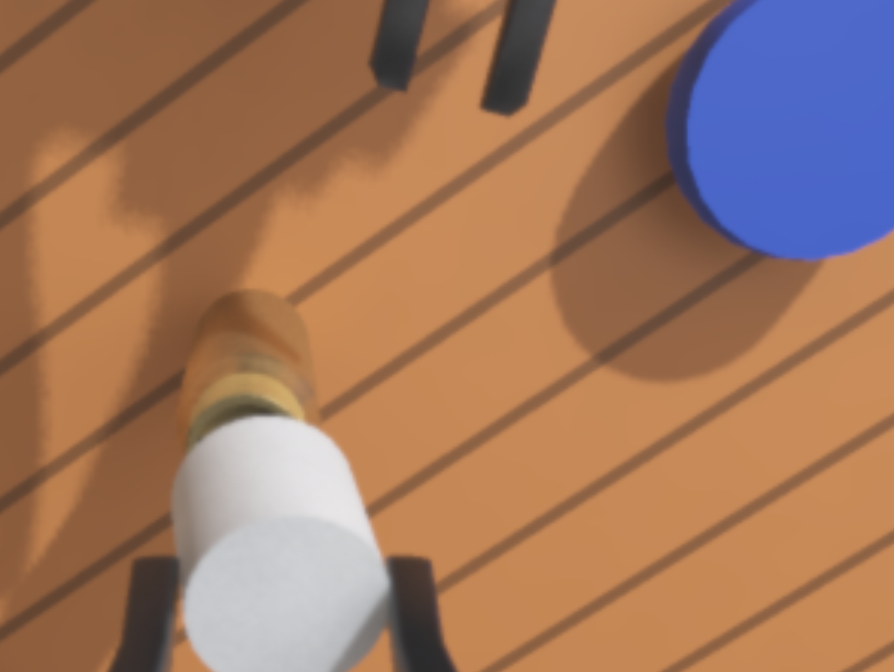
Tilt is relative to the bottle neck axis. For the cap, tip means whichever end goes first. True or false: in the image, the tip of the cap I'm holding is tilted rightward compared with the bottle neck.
False
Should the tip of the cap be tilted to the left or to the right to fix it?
The tip should be tilted to the right.
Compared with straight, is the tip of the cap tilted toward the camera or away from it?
The tip is tilted 10° toward the camera.
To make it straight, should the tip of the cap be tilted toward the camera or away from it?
The tip should be tilted 10° away from the camera.
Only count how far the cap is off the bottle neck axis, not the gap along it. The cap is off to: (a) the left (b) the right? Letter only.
b
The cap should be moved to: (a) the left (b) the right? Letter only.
a
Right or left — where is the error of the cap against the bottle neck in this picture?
Right
